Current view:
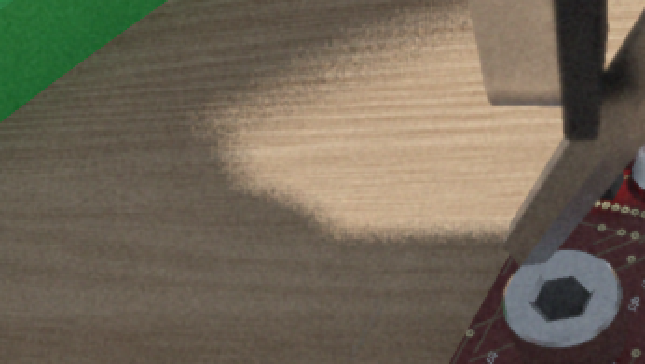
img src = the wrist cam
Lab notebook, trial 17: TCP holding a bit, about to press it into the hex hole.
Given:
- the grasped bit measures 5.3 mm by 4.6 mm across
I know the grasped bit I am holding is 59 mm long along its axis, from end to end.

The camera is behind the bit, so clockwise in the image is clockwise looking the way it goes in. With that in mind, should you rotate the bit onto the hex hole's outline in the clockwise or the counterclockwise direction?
Rotate it in the clockwise direction.
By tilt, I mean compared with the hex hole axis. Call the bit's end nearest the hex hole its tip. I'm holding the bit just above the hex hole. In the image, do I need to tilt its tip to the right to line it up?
Yes
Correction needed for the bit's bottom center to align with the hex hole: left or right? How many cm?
0.2 cm right
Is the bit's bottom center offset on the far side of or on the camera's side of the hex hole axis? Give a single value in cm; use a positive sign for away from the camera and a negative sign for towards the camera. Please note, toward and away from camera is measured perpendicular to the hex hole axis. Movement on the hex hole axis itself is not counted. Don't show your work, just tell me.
-0.1
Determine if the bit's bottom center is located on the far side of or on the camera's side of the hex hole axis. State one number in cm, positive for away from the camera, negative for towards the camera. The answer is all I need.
-0.1
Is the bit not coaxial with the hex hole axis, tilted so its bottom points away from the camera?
yes
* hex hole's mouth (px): [561, 294]
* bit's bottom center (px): [527, 243]
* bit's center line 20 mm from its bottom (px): [578, 173]
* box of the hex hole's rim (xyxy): [534, 273, 588, 316]
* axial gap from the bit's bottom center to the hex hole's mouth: 1.0 cm
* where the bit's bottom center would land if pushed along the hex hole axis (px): [544, 302]
